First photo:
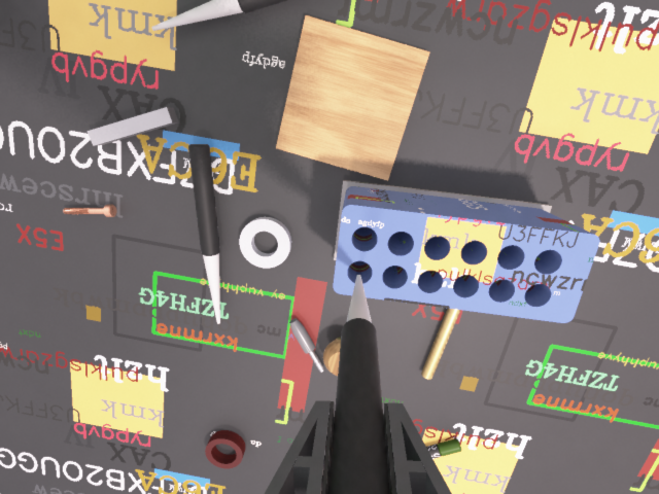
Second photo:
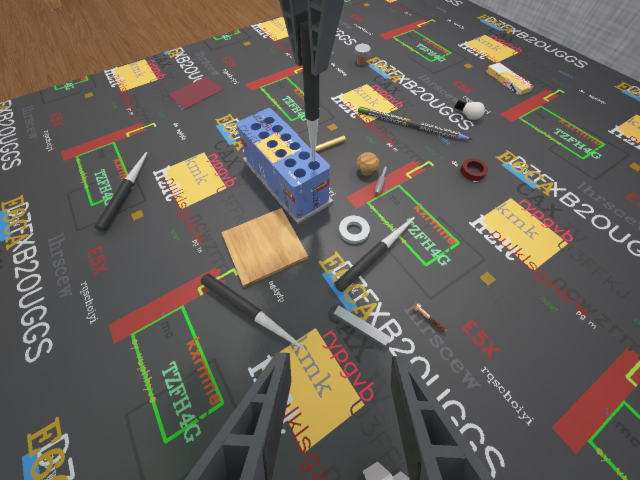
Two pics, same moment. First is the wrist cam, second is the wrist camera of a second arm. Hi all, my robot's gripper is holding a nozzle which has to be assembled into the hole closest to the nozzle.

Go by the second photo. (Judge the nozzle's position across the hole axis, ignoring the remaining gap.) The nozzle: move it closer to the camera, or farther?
Farther
